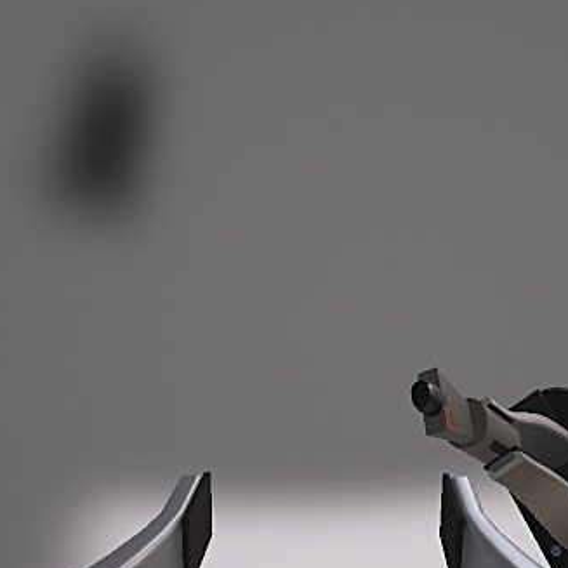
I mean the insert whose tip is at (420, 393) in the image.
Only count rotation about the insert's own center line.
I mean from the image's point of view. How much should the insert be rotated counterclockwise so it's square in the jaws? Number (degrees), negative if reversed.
17
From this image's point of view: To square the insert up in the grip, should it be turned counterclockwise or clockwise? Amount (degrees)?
counterclockwise, 17°
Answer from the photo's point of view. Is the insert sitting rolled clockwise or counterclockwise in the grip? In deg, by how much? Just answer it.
clockwise, 17°
